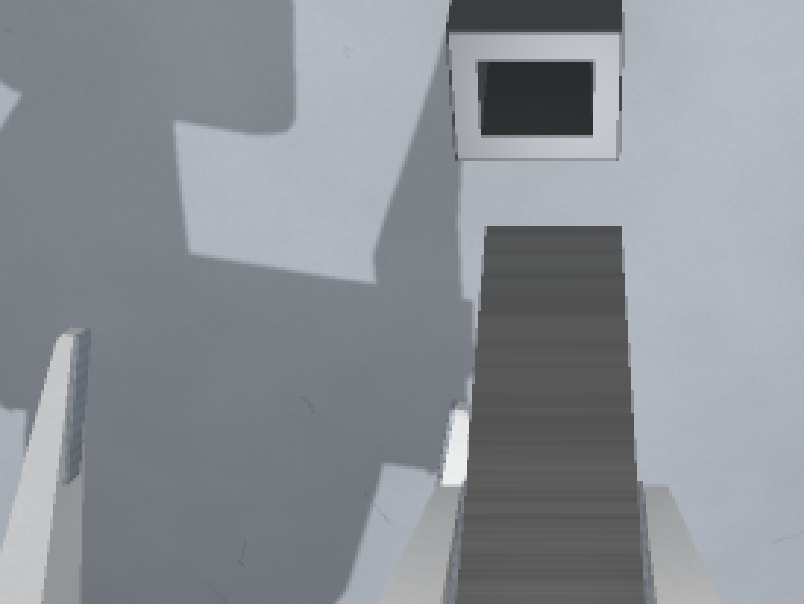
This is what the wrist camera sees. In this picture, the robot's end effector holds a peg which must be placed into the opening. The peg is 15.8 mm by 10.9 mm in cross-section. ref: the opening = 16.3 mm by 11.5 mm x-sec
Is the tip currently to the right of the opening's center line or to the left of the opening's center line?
right
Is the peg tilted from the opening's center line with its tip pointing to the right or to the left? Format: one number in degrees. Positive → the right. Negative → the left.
-0.1
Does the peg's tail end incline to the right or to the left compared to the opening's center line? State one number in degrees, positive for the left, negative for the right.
-0.1
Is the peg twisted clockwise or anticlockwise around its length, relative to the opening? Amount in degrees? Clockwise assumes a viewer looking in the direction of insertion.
0.0°
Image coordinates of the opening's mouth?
(536, 98)
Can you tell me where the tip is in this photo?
(553, 263)
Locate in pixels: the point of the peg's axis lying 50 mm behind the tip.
(551, 571)
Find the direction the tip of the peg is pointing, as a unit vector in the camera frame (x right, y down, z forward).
[0.00, -0.73, 0.69]
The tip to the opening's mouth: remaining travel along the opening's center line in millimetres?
40.6 mm
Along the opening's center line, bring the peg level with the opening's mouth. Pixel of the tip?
(555, 105)
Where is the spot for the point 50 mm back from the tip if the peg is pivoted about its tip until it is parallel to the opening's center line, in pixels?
(550, 569)
